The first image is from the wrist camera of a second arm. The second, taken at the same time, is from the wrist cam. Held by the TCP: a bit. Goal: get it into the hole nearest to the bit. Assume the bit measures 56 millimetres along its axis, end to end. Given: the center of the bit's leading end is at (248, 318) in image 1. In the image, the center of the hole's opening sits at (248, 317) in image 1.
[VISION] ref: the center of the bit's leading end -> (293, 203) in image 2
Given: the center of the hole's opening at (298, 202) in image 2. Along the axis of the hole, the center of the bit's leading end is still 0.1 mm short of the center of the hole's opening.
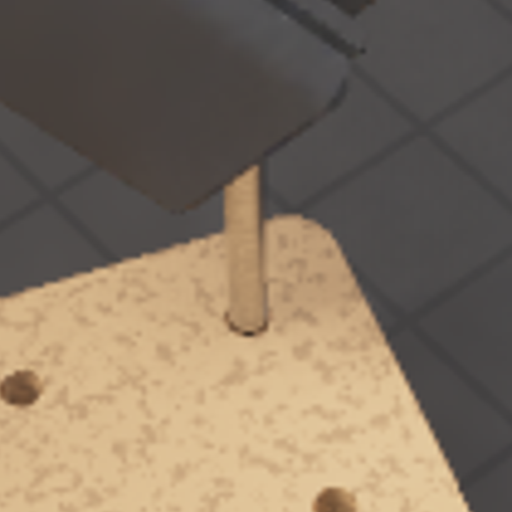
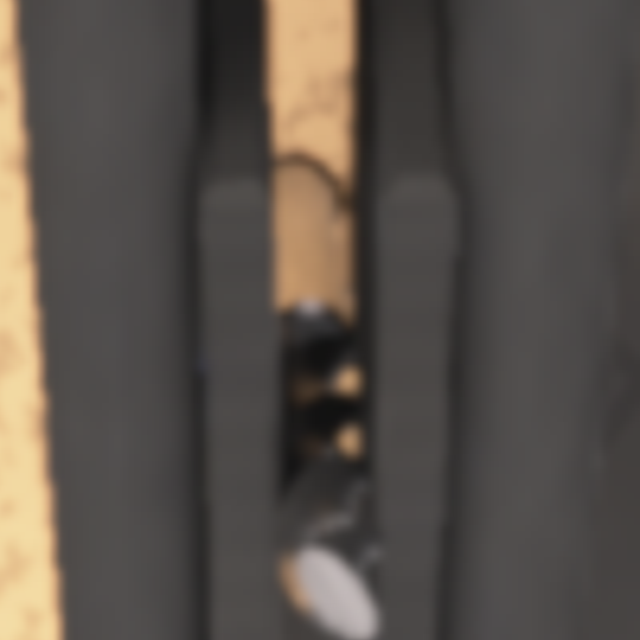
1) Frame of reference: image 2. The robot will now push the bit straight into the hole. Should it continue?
Yes. It's lined up and straight, so slide it straight in.
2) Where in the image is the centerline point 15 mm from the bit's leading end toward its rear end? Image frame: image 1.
(245, 204)
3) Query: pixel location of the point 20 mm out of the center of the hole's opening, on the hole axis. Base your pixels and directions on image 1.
(245, 162)
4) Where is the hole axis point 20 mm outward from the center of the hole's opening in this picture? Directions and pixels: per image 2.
(311, 313)
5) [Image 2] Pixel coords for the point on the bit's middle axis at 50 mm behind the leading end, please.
(329, 535)
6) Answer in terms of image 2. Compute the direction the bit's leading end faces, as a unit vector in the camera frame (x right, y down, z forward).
[-0.01, -0.43, 0.90]
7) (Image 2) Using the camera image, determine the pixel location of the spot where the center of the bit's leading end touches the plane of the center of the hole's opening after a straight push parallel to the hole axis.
(293, 202)
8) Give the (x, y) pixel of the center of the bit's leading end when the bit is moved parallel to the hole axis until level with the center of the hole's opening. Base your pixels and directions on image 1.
(248, 319)
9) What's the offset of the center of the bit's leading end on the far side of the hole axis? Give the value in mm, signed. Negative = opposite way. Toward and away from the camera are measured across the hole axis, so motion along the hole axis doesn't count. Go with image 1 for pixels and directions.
-0.2
